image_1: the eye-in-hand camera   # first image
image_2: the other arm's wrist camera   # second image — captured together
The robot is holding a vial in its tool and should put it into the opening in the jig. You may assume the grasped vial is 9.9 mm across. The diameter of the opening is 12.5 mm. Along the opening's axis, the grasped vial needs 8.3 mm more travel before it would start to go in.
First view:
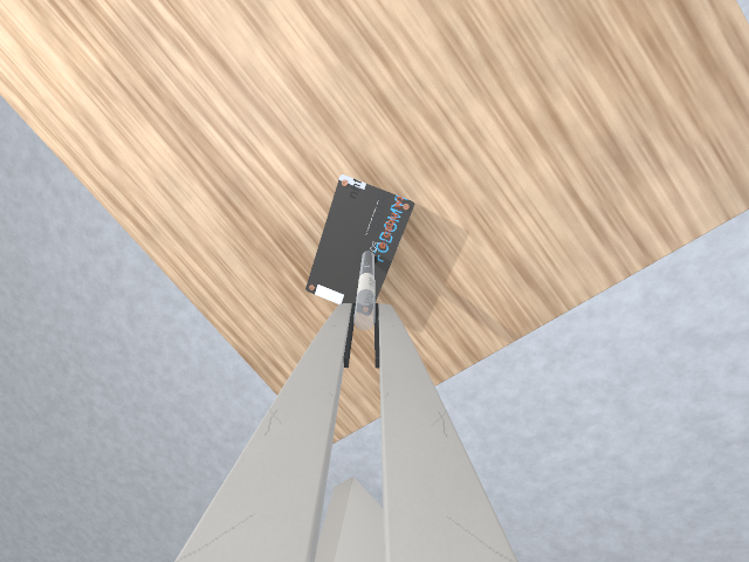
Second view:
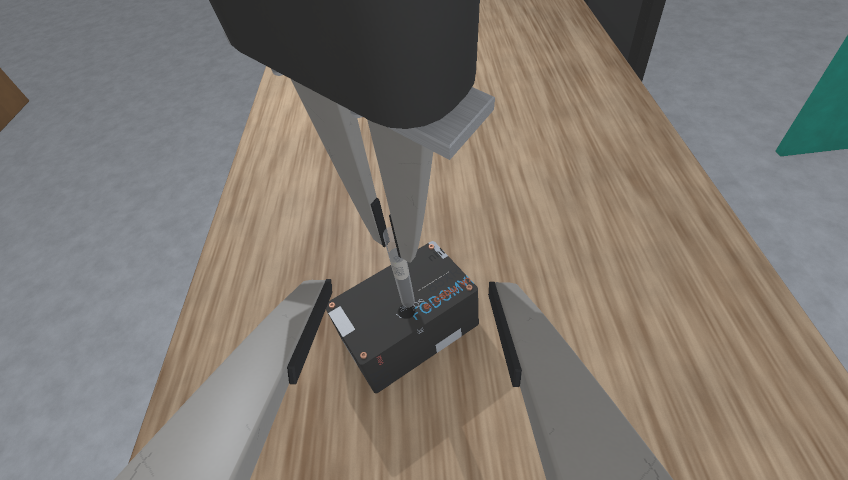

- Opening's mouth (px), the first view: (369, 258)
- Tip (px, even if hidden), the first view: (368, 256)
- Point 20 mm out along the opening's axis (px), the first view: (365, 263)
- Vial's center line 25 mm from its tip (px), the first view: (367, 267)
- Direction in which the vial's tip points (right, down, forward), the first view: [0.00, -0.38, 0.92]
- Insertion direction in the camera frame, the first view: [0.15, -0.26, 0.95]
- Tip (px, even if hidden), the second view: (408, 301)
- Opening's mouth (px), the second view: (406, 310)
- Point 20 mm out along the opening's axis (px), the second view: (402, 296)
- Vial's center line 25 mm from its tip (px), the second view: (405, 288)
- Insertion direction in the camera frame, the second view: [0.11, 0.64, 0.76]
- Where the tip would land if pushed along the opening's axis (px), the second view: (409, 307)
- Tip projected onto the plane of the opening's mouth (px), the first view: (370, 254)
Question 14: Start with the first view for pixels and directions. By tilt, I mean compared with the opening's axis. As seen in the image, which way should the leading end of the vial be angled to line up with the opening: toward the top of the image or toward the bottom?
bottom
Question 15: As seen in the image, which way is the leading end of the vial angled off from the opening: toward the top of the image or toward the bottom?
top
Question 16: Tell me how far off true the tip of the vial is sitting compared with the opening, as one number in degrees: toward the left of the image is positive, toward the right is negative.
8°
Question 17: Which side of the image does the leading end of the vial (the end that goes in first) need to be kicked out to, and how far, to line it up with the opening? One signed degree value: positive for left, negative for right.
-8°
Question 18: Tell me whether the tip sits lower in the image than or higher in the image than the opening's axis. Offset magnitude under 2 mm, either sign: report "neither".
Higher
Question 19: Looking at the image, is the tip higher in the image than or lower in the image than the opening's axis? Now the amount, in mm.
4 mm higher
